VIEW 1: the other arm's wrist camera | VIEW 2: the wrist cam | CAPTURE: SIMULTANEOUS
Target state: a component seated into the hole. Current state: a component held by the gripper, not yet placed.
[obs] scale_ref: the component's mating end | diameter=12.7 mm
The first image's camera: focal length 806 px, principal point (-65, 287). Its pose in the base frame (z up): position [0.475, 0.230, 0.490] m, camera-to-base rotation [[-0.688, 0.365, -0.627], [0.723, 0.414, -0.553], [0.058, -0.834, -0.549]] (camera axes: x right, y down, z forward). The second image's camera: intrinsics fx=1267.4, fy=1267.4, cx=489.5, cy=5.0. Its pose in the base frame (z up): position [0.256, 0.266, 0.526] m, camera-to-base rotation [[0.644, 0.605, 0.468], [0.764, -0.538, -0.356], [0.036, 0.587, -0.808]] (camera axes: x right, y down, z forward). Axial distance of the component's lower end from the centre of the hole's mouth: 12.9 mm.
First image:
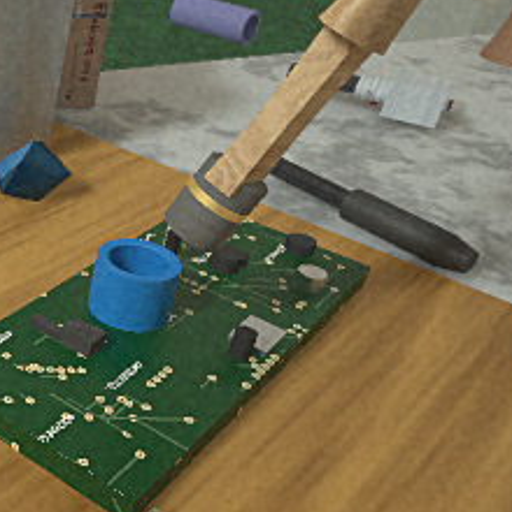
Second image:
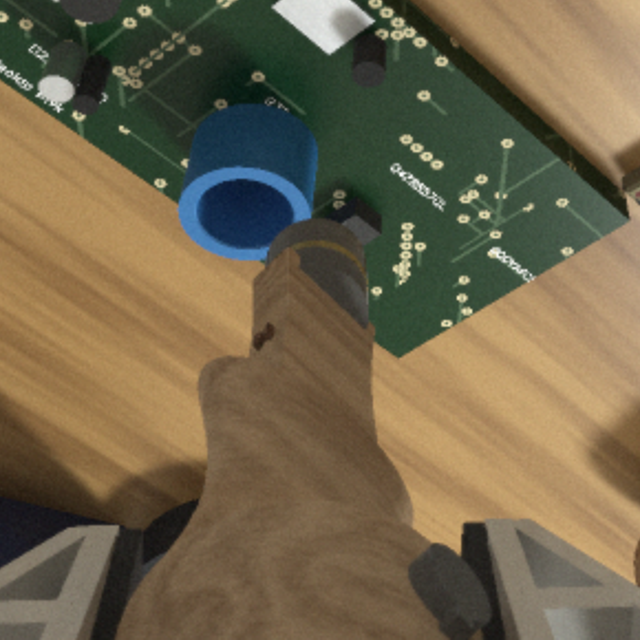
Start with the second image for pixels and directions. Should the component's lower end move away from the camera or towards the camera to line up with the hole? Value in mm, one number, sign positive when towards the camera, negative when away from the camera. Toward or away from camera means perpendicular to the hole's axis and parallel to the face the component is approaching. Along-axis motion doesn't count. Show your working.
The second image: leading end at (316, 263), hole at (244, 215)
The first image: leading end at (190, 232), hole at (139, 259)
Let g be the gap along the axis, d the offset away from the second image's camera, and s the offset to the right in the second image
s ≈ 10.0 mm
In the second image it looks 4.7 mm out along the axis: 0.72 g + 0.7 d - 0.03 s = 4.7
In the first image it looks 8.3 mm across the axis (right is positive): -0.97 d + 0.24 s = 8.3
Solving: g = 12.9 mm, d = -6.1 mm
Answer: -6.1

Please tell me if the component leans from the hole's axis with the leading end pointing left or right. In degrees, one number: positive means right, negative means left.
0

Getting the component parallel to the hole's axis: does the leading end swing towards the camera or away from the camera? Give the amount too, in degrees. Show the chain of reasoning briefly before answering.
If it were straight, the component would be seen about 48° from end-on
It's seen about 24° from end-on
Its back end leans 48 - 24 = 24° towards the camera, so its leading end points away from the camera
Answer: towards, 24°
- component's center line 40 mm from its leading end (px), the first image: (336, 55)
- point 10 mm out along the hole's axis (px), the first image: (148, 218)
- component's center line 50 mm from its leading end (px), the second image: (306, 495)
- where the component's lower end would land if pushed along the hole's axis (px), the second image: (323, 191)
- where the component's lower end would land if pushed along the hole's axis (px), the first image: (175, 287)

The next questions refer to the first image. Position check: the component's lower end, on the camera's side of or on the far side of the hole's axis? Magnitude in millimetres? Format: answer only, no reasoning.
camera's side, 8.0 mm

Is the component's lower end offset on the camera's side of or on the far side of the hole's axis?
camera's side
